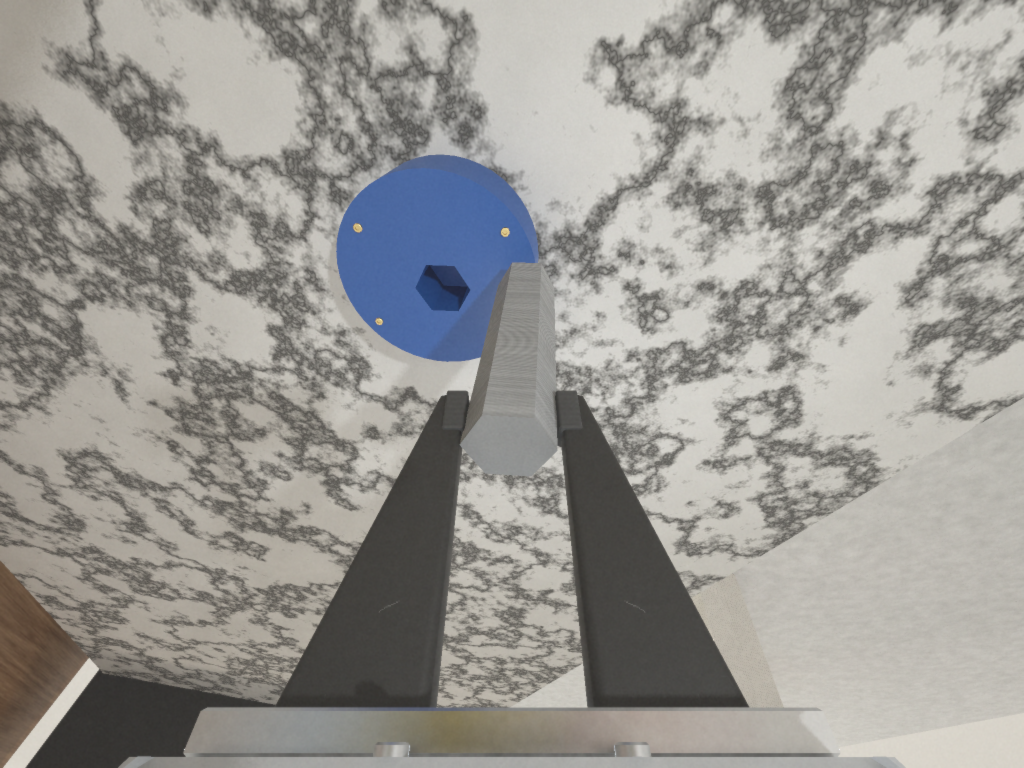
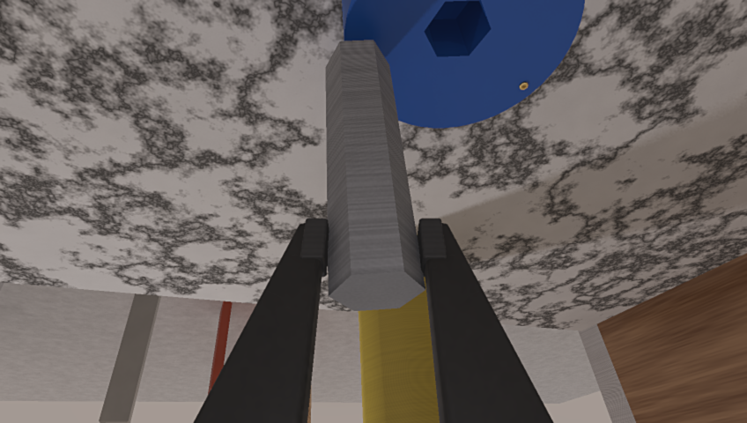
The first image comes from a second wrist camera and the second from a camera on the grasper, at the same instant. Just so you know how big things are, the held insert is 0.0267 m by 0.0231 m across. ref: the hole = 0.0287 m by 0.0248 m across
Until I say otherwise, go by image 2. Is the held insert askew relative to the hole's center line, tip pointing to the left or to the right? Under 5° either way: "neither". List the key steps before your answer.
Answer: Tip at [357, 66]
50 mm back along its center line: [365, 153]
If it were straight, that would be at [364, 153]
The difference has a component of 0.3 px to the right
At about 2.86 px/mm, that's 0.3 / 2.86 = 0.1 mm
Its back end leans asin(0.1 / 50) = 0° that way
Answer: neither

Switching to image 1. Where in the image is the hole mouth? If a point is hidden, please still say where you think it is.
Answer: [442, 288]

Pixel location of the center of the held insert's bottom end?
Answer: [526, 286]

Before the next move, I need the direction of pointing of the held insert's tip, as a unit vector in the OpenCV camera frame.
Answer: [0.08, -0.62, 0.78]

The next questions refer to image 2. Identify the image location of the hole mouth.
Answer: [457, 30]

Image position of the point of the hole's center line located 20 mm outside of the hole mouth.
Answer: [467, 58]

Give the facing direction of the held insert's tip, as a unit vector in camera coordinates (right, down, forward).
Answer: [-0.08, -0.81, 0.58]

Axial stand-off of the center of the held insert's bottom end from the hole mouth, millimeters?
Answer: 10.8 mm

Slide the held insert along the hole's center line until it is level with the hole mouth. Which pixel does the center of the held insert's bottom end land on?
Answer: [356, 51]

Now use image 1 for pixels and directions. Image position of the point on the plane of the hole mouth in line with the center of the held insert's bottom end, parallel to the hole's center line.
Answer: [527, 277]
